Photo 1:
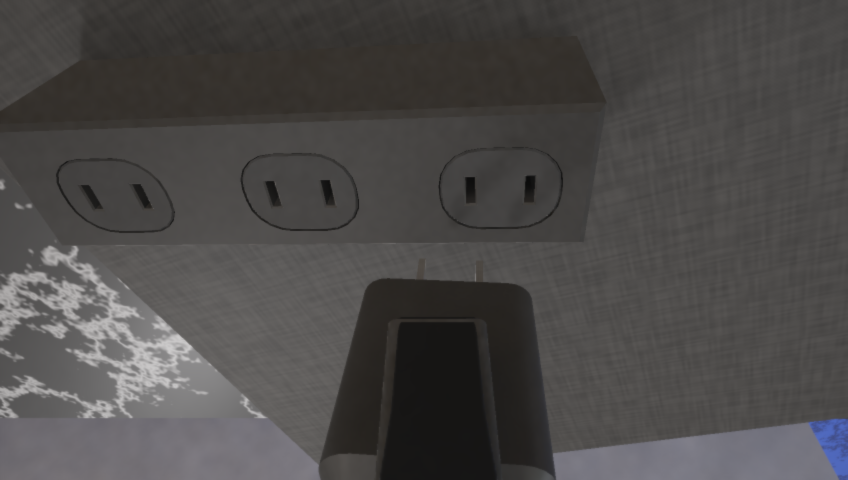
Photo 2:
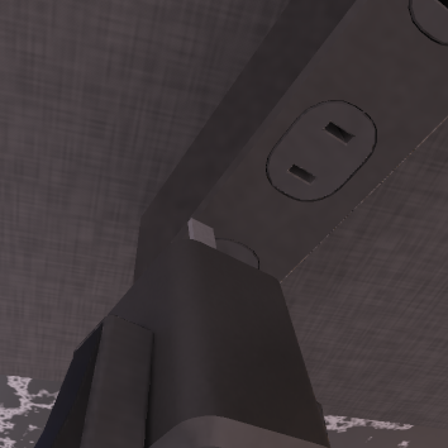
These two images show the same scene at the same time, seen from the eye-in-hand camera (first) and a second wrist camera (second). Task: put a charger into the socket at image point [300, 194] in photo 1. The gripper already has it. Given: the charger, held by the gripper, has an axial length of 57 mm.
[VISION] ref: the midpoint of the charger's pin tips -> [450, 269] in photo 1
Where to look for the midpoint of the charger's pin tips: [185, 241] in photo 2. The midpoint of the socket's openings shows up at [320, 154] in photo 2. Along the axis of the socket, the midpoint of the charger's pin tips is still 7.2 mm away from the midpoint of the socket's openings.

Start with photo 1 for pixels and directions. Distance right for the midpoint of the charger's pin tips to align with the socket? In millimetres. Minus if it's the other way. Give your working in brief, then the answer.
Tip at [450, 269], socket at [300, 194]
Gap along the axis ≈ 7.2 mm
Pushed straight in, it lands at [451, 248]
Its miss has a component of 159.7 px right
Scale that way ≈ 4.33 px/mm
Offset = 159.7 / 4.33 = 36.9 mm
Answer: -36.9
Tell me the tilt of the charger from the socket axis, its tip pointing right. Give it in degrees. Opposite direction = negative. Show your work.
Tip at [450, 269]
10 mm back along its center line: [448, 299]
If it were straight, that would be at [448, 301]
The difference has a component of 1.1 px left
At about 4.65 px/mm, that's 1.1 / 4.65 = 0.2 mm
Its rear end leans asin(0.2 / 10) = 1° that way, so its tip points right
Answer: 1
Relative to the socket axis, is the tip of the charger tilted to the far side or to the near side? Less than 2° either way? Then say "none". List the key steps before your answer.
If it were straight, the charger would be seen about 44° from end-on
It's seen about 39° from end-on
Its rear end leans 44 - 39 = 5° to the near side, so its tip points to the far side
Answer: Far side
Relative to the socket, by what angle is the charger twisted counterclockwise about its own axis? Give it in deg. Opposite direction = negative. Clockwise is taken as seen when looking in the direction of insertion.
-3
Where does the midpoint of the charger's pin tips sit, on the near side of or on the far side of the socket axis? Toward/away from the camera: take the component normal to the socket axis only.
Far side
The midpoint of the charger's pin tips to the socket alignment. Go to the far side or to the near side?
Near side
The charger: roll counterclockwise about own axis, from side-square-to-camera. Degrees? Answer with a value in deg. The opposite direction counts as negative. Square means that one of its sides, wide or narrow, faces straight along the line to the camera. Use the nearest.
2
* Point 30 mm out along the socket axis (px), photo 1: [256, 290]
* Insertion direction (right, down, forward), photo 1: [0.08, -0.64, 0.76]
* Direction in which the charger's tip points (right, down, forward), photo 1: [0.08, -0.58, 0.81]
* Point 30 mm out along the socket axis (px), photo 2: [359, 235]
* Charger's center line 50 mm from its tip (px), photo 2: [207, 446]
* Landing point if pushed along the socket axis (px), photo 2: [184, 223]
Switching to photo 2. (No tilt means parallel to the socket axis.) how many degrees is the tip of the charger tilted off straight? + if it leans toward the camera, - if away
+3°
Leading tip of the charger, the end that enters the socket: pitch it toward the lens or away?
Away
